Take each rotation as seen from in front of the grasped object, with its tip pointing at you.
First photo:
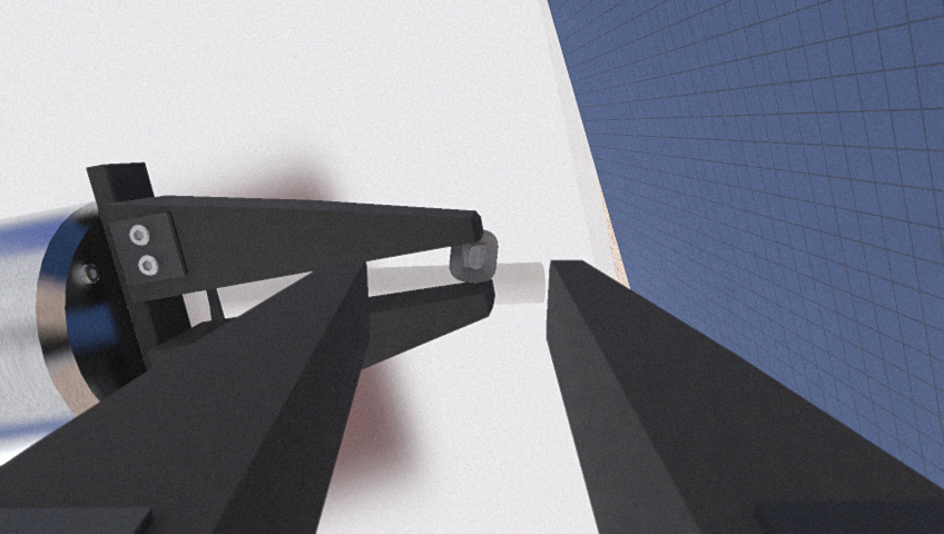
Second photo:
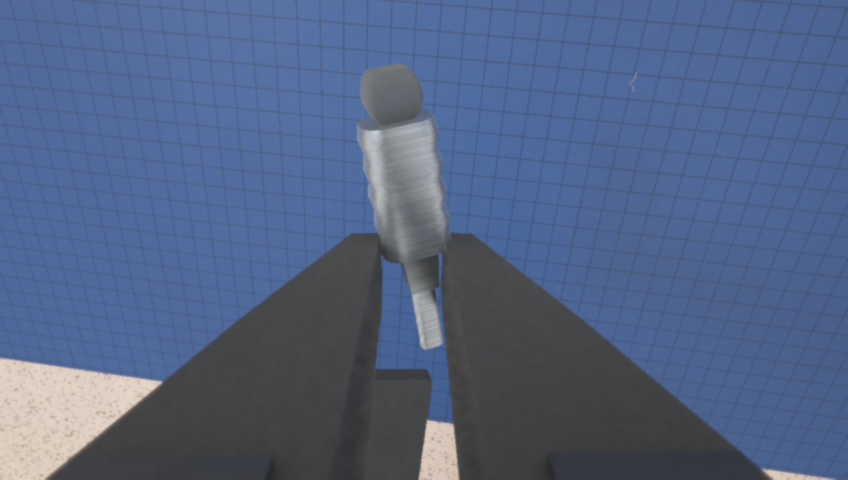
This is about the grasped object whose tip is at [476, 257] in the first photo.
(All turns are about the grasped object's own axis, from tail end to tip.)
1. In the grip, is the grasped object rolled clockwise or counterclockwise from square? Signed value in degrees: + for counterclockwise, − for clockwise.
-17

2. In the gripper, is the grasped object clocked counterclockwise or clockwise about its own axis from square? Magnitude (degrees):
clockwise, 17°
